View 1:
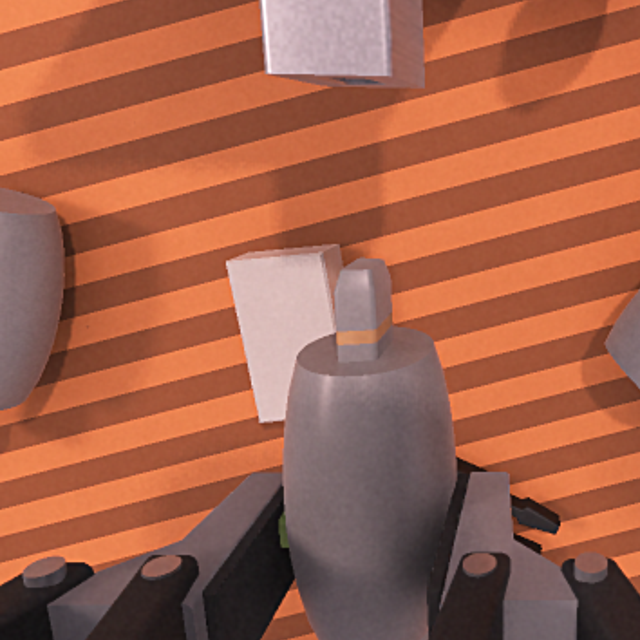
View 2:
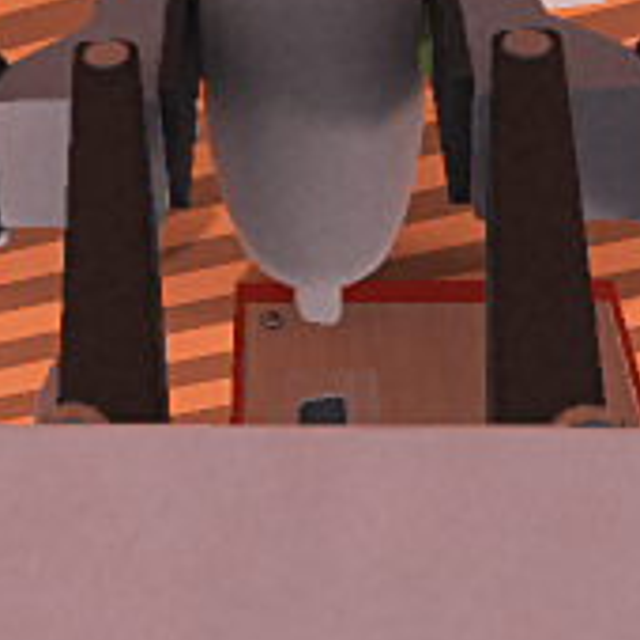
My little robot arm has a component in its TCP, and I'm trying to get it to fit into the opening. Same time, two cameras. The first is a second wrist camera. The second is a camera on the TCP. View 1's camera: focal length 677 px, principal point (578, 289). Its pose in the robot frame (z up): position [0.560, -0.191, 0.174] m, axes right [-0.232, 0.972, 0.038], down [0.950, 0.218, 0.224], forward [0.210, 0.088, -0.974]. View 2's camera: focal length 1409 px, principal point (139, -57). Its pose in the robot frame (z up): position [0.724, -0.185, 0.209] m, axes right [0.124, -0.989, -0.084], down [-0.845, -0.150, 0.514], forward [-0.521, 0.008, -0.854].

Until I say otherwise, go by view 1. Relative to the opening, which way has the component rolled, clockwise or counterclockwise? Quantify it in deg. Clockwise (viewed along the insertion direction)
0.0 deg

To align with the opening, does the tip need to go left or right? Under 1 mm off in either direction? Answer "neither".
neither

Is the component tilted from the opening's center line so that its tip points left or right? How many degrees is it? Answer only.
right, 0.3 deg

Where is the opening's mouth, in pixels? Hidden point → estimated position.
(354, 81)

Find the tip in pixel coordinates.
(363, 264)

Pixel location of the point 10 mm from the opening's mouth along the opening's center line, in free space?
(358, 150)

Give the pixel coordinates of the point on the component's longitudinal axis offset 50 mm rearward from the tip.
(377, 544)

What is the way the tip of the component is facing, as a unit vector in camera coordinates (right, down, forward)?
[0.02, -0.97, -0.22]

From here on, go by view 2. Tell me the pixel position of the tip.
(318, 295)

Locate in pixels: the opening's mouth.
(323, 434)

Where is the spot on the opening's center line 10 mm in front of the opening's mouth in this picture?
(321, 386)

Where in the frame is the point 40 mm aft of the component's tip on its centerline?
(311, 55)

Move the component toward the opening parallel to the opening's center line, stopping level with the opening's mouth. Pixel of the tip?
(323, 435)

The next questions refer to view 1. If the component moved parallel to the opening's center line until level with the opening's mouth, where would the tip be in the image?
(354, 81)
